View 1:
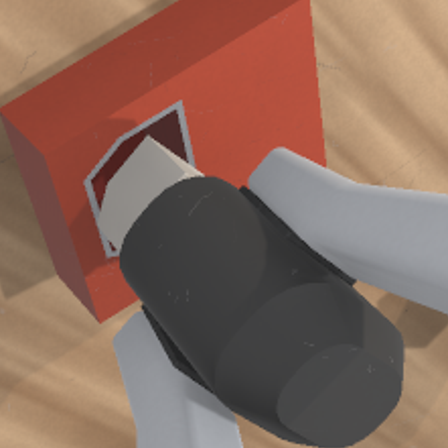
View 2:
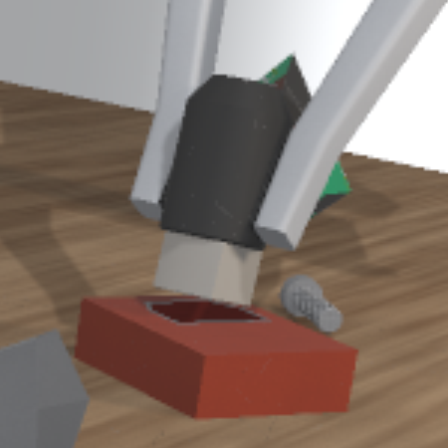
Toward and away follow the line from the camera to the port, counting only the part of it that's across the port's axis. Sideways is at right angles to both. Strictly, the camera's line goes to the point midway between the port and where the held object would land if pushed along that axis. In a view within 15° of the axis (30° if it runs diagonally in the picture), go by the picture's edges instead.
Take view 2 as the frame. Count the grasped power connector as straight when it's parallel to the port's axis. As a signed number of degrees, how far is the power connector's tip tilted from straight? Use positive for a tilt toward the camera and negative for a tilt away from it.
+11.4°
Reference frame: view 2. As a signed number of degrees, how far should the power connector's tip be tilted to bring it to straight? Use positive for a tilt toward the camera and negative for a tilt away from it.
-11.4°
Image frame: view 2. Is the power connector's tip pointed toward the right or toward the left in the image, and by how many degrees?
Toward the left, 3.9°
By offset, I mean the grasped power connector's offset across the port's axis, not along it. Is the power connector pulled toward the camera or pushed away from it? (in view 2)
pulled
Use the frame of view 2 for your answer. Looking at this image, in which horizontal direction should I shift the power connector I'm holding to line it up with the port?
To the right.
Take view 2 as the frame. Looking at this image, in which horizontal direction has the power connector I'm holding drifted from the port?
To the left.
